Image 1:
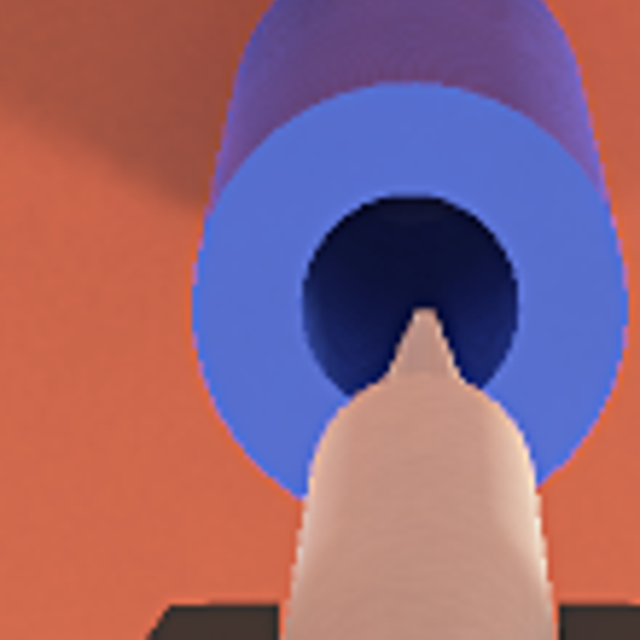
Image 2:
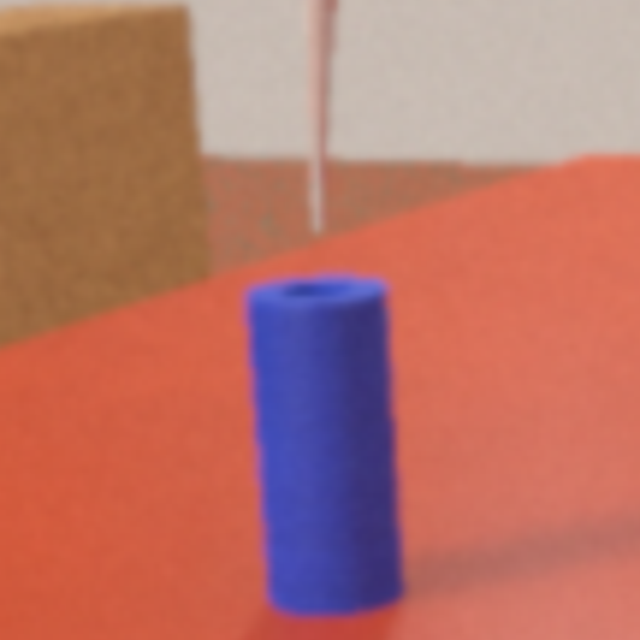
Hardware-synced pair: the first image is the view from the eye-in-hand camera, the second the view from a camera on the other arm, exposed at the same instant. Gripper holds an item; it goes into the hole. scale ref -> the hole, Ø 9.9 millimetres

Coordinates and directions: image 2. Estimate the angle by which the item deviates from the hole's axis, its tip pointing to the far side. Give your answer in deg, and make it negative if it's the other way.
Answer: +3

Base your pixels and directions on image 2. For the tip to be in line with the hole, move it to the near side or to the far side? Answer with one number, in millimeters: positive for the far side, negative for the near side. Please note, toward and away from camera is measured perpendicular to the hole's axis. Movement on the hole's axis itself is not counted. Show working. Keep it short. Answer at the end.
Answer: Image 2: tip at (317, 229), hole at (316, 289)
Image 1: tip at (424, 322), hole at (410, 305)
Let g be the gap along the axis, d the offset away from image 2's camera, and s the offset to the right in image 2
s ≈ 0.6 mm
In image 2 it looks 8.2 mm out along the axis: 0.98 g + 0.18 d = 8.2
In image 1 it looks 0.6 mm across the axis (right is positive): -0.79 d - 0.62 s = 0.6
Solving: g = 8.6 mm, d = -1.2 mm
Answer: +1.2

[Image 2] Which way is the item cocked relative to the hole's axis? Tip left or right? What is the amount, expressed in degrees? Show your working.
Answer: Tip at (317, 229)
20 mm back along its center line: (319, 79)
If it were straight, that would be at (307, 78)
The difference has a component of 12.4 px right
At about 7.52 px/mm, that's 12.4 / 7.52 = 1.6 mm
Its tail end leans asin(1.6 / 20) = 5° that way, so its tip points left
Answer: Left, 5 degrees

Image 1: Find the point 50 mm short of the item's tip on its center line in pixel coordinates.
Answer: (421, 538)

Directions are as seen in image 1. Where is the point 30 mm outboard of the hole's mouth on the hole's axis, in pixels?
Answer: (411, 489)

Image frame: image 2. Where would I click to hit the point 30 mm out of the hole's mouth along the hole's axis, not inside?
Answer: (302, 66)

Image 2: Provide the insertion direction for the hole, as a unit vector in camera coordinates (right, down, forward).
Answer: [0.04, 0.94, 0.34]

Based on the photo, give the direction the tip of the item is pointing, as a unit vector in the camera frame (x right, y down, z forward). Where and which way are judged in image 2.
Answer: [-0.04, 0.92, 0.38]

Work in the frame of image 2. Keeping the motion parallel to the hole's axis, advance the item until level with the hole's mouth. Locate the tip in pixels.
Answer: (321, 291)

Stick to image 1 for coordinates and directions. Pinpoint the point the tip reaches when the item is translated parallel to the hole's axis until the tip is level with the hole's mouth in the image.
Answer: (423, 277)

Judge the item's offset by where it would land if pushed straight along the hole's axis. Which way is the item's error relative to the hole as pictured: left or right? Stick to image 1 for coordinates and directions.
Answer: Right

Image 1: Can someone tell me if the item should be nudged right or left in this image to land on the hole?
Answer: It should be nudged left.
